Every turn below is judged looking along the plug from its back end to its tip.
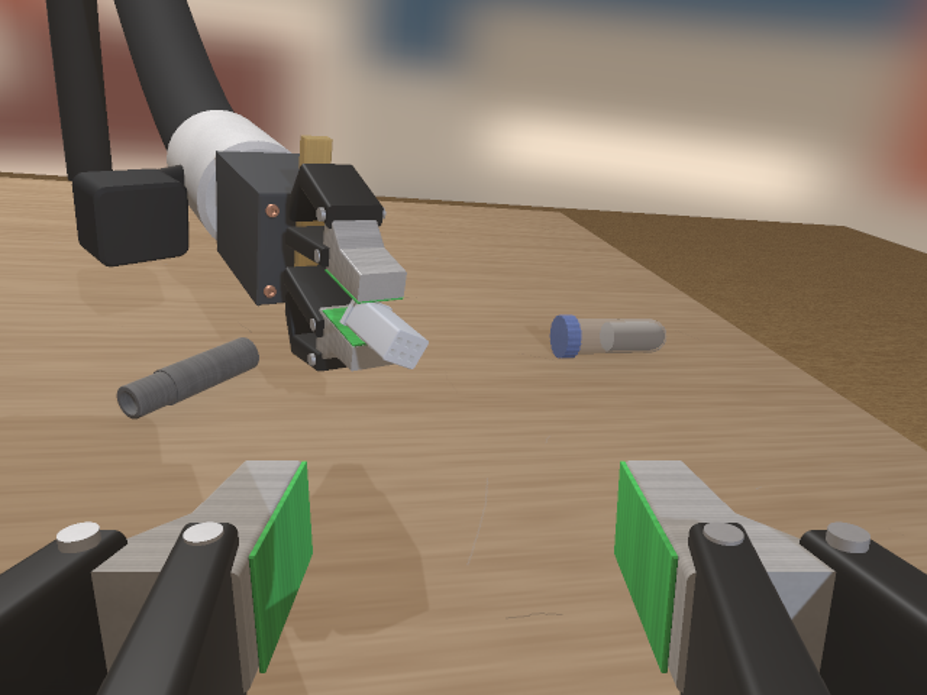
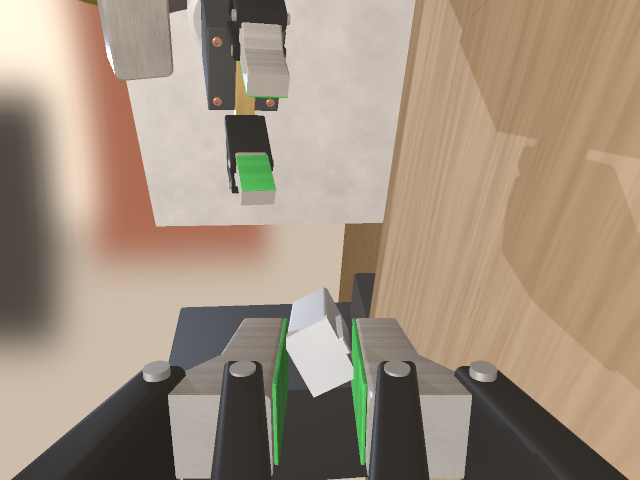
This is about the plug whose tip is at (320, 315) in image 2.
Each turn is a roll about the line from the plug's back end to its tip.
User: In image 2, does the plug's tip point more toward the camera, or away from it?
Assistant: Away
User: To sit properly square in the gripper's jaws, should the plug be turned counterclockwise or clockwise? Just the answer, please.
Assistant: Clockwise
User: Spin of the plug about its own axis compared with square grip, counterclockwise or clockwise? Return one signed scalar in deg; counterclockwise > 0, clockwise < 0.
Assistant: 27
